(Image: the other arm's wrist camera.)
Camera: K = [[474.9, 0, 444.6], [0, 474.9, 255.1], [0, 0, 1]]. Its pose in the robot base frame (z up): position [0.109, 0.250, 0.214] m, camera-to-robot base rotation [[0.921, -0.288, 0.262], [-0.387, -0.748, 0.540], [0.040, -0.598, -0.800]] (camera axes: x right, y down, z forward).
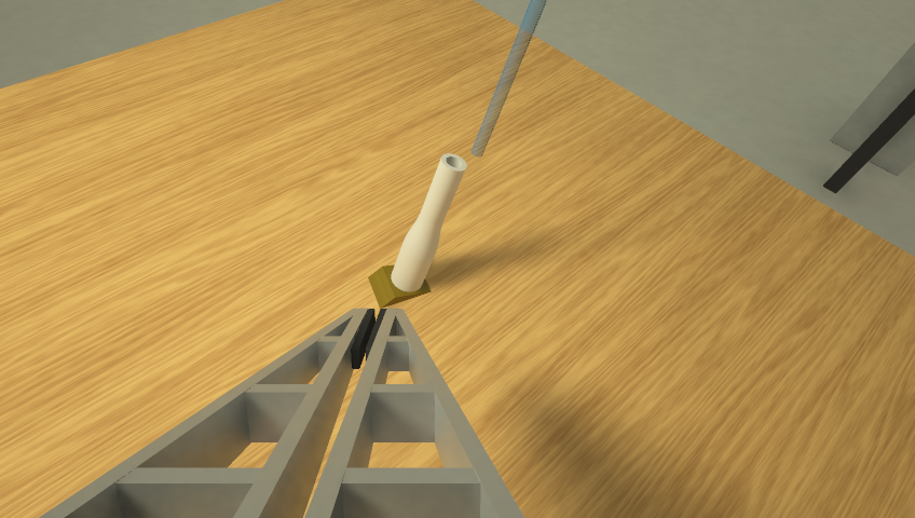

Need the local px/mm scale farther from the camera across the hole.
1.3
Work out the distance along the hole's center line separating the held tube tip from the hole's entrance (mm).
7.7 mm
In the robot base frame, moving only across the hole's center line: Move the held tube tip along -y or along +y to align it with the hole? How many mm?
+y, 4.0 mm
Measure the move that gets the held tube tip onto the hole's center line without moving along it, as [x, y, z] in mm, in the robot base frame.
[-5.9, 4.0, 1.8]
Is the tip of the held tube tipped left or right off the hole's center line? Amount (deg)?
right, 1°
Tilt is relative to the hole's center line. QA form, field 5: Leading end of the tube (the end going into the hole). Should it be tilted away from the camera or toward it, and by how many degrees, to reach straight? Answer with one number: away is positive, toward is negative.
2°
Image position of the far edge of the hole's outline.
(456, 157)
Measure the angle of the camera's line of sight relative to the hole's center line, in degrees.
57°
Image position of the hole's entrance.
(454, 162)
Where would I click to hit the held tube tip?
(476, 153)
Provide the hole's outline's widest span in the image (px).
17 px
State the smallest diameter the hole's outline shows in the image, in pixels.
10 px
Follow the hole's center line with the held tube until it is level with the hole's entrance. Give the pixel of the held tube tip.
(470, 168)
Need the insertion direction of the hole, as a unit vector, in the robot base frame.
[-0.29, 0.00, -0.96]
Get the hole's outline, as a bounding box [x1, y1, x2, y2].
[445, 156, 462, 167]
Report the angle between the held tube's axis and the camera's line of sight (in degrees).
61°
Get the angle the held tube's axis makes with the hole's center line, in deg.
2°
